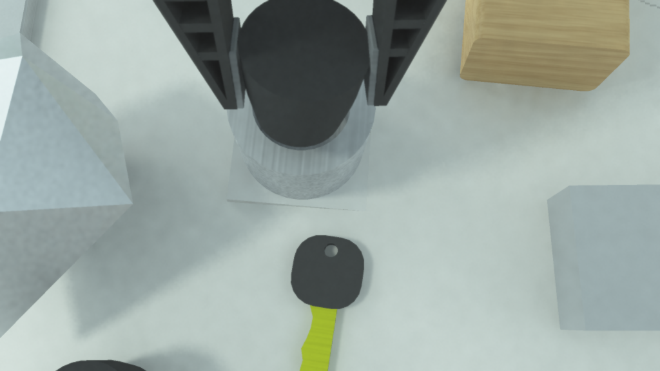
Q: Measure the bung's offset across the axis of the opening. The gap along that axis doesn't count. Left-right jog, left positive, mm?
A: -1 mm
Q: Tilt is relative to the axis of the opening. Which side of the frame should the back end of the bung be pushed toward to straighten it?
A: Left
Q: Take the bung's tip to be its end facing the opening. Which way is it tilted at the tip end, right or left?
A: left
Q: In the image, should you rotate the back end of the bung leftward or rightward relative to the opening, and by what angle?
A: Leftward, 4°
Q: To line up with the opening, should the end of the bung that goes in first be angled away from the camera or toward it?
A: away
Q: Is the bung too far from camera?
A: No
